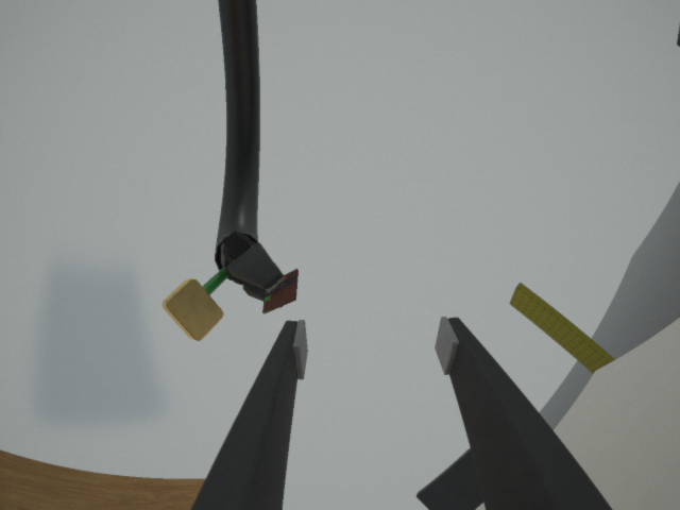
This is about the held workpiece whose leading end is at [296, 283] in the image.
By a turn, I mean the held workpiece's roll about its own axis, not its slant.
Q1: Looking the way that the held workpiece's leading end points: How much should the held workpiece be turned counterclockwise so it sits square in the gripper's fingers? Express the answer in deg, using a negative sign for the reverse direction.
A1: 24.0
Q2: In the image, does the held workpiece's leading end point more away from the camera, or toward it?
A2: Toward
